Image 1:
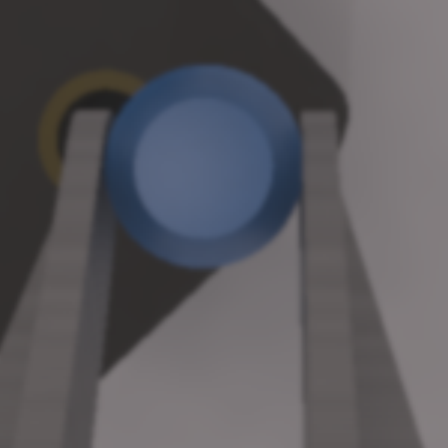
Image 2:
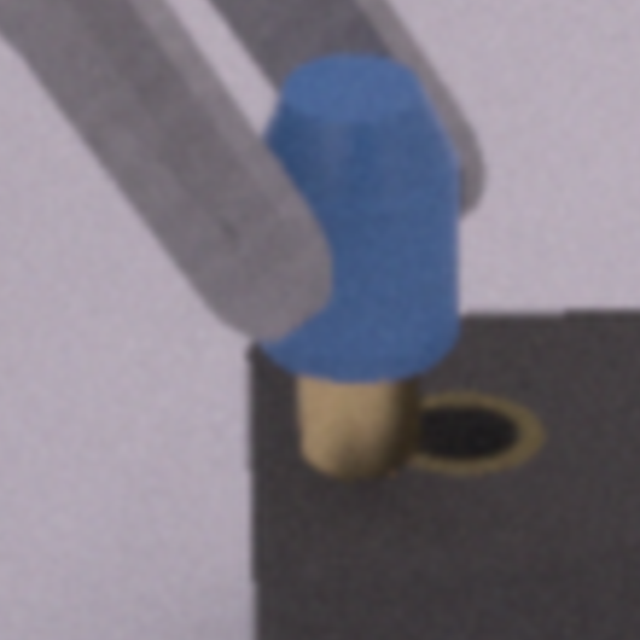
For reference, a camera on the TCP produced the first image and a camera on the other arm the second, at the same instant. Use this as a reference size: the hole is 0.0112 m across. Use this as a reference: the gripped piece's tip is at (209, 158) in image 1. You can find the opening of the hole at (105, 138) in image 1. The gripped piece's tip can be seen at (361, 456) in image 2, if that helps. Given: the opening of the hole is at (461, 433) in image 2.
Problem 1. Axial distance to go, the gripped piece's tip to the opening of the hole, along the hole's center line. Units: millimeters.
2.1 mm

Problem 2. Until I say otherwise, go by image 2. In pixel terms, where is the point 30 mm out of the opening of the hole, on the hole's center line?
(466, 129)

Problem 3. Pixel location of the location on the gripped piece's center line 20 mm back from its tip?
(356, 266)

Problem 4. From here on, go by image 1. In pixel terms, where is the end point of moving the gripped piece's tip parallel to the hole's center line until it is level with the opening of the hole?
(211, 157)

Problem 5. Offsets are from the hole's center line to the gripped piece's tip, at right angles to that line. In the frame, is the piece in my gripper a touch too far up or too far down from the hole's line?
down

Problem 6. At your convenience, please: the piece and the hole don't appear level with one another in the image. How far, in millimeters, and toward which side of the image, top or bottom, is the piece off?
Toward the bottom, 2.0 mm

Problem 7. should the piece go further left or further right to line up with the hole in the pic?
further left

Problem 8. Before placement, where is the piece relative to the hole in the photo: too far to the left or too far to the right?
It's too far to the right.

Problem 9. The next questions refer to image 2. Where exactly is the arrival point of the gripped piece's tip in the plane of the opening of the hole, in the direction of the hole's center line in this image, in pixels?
(361, 476)

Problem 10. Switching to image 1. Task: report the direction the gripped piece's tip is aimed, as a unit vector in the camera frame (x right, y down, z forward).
[-0.03, 0.14, 0.99]

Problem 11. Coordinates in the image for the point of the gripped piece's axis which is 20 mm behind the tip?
(206, 162)

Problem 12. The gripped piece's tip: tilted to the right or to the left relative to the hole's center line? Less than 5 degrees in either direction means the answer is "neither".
left

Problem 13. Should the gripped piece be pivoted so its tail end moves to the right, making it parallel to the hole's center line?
no

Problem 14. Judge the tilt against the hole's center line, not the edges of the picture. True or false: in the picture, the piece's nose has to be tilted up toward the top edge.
True

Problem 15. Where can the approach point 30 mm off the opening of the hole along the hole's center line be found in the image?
(38, 162)

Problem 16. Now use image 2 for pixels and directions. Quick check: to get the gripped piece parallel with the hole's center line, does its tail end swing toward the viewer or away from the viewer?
away

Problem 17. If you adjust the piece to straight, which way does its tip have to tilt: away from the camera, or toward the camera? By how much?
Toward the camera, 7 degrees

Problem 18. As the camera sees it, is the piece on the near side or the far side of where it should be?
the near side

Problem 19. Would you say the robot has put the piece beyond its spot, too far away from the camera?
No
